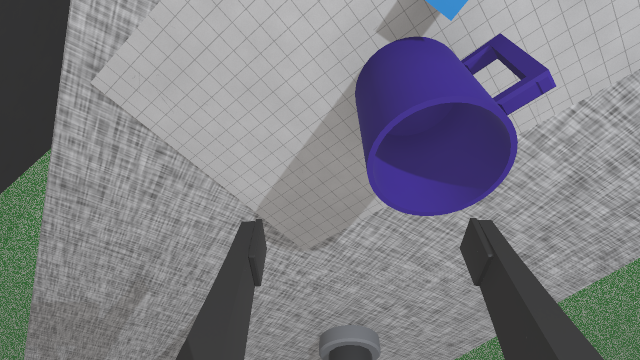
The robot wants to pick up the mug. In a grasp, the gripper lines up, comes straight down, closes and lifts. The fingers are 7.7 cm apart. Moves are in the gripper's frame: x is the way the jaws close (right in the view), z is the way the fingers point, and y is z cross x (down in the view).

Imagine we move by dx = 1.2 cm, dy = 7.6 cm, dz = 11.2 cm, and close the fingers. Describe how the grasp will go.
The fingers miss it, and close on air.

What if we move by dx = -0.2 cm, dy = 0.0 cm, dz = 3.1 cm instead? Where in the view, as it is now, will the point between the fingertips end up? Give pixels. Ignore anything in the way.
[354, 183]

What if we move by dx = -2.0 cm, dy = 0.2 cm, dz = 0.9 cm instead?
[313, 220]

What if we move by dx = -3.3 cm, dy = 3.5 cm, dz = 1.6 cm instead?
[288, 258]

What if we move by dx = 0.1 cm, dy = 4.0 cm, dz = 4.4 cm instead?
[353, 224]

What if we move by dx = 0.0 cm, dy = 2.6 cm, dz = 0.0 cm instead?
[360, 274]

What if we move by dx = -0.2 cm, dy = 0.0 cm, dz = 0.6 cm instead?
[357, 221]

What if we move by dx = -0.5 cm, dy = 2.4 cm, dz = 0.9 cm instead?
[348, 256]
